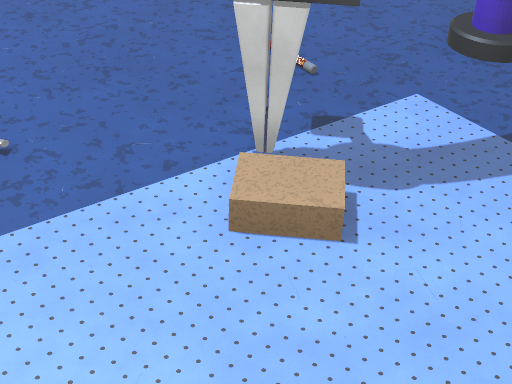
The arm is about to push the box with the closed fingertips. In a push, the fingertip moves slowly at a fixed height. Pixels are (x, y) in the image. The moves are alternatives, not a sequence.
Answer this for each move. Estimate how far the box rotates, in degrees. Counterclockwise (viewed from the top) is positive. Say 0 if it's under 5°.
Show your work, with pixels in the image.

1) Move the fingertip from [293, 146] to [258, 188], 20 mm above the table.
Center of mass: [288, 194]
Looking along the push, its line passes 18 mm right of the center of mass.
Pushing on the right turns it counterclockwise.
Answer: 29

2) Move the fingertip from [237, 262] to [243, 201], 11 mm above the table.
Center of mass: [288, 194]
Looking along the push, its line passes 30 mm left of the center of mass.
Pushing on the left turns it clockwise.
Answer: -22

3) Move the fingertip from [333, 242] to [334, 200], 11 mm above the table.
Center of mass: [288, 194]
Looking along the push, its line passes 32 mm right of the center of mass.
Pushing on the right turns it counterclockwise.
Answer: 32

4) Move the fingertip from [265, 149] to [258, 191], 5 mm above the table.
Center of mass: [288, 194]
Looking along the push, its line passes 22 mm right of the center of mass.
Pushing on the right turns it counterclockwise.
Answer: 16
